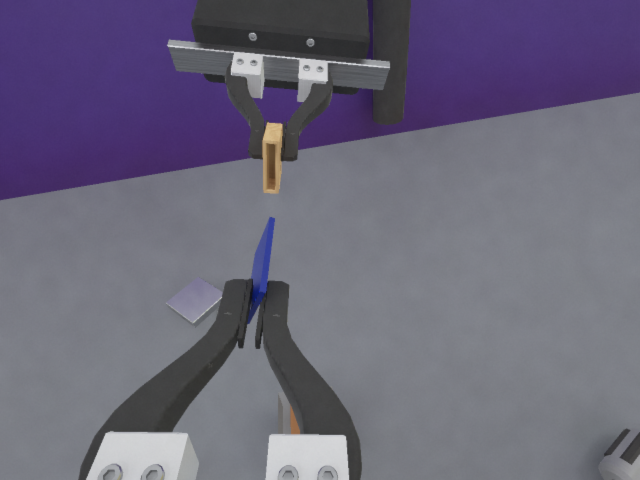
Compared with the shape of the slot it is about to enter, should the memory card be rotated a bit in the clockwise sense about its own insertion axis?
No
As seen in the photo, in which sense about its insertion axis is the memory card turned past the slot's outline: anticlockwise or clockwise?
clockwise
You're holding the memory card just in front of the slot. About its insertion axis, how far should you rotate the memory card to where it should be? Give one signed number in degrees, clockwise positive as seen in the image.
-16°
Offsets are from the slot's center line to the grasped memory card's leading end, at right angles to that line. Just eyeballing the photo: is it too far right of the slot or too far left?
It's too far right.
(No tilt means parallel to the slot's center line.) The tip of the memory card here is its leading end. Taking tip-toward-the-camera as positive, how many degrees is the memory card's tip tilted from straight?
10 degrees
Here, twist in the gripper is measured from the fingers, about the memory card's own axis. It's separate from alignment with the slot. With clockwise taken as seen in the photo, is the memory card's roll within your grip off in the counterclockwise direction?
No
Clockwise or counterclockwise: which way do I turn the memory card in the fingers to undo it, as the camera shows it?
counterclockwise
